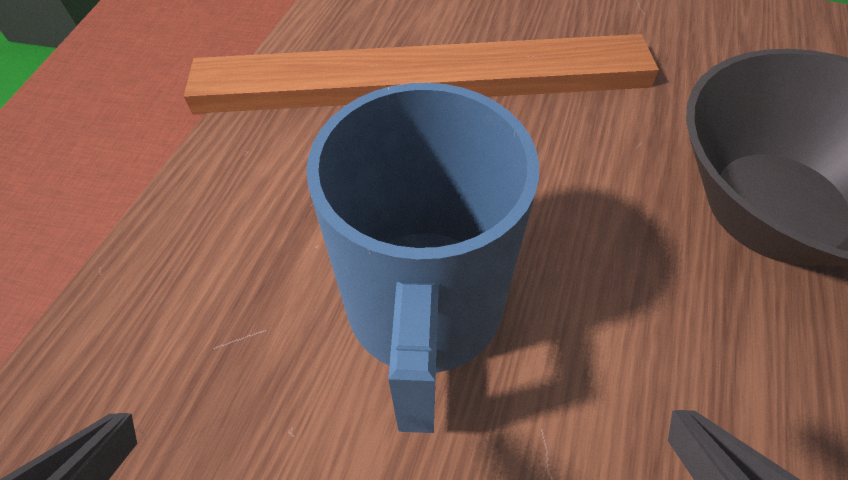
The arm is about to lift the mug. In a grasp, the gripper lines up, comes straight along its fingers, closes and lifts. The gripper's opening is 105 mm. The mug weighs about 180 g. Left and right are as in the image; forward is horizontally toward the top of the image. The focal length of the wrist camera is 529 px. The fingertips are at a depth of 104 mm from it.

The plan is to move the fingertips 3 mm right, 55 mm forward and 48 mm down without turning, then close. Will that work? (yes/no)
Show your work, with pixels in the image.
Open fingertips: (263, 292) and (581, 290)
Their height above the table: 51 mm
Way in: clear.
The fingers overlap it by 43 mm from their tips.
Width at the pads: 50 mm
Once gripped, the pads press on it head-on.
Weight: about 180 g
Center of mass: (423, 264)
The pads can hold that.
Answer: yes
